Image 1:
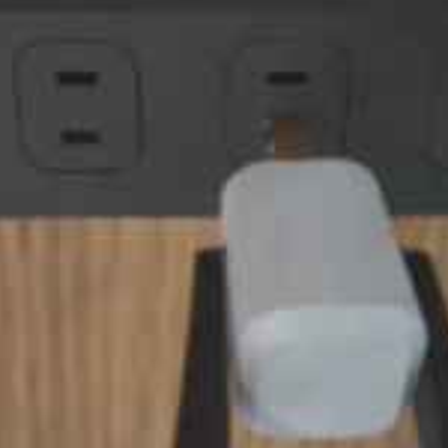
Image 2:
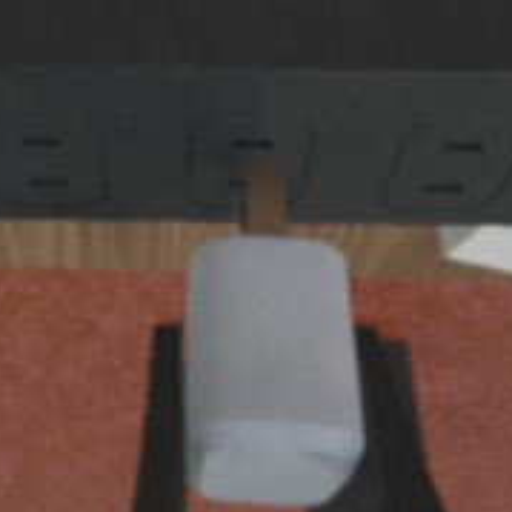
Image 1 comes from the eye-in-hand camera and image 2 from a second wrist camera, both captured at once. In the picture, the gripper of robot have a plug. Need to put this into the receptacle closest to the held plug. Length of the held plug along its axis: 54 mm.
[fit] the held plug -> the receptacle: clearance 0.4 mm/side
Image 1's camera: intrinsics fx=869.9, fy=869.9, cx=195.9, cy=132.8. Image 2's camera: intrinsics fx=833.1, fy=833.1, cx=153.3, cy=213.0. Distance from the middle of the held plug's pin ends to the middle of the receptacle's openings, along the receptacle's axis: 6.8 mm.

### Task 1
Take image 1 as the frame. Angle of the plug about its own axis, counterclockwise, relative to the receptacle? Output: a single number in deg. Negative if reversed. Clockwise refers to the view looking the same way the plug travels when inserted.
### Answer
-0.4

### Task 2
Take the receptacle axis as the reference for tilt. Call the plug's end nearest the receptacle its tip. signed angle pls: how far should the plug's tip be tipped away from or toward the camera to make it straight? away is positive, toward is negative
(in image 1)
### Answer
+4.6°

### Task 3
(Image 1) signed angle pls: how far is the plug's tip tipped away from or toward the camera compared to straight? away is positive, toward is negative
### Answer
-4.6°

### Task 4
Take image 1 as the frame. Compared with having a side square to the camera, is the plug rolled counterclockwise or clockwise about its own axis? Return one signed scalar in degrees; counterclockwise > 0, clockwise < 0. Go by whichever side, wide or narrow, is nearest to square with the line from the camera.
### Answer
-13.2

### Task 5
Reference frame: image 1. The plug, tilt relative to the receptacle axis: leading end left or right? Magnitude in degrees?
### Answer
left, 1.2 degrees

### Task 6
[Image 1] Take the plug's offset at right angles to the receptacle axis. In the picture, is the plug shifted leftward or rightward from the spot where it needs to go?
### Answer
It's shifted leftward.

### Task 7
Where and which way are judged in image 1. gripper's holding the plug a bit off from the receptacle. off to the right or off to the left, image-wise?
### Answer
to the left

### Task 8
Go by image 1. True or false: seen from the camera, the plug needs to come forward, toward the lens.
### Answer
True

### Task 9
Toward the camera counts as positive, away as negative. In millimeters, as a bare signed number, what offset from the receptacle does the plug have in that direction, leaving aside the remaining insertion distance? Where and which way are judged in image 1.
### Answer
-3.3
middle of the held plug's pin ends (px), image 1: [280, 145]
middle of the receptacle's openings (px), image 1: [286, 108]
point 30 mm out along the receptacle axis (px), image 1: [304, 203]
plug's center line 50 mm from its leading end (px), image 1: [326, 364]
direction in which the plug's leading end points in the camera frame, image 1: [-0.04, -0.58, 0.81]
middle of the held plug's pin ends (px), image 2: [259, 184]
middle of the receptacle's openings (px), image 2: [247, 166]
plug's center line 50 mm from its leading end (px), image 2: [268, 449]
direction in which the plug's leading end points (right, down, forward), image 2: [0.05, -0.79, 0.62]
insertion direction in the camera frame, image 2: [0.02, -0.83, 0.56]
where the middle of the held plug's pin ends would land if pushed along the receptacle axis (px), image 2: [257, 154]
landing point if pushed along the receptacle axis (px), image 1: [277, 125]

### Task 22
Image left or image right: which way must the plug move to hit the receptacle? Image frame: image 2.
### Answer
Image left
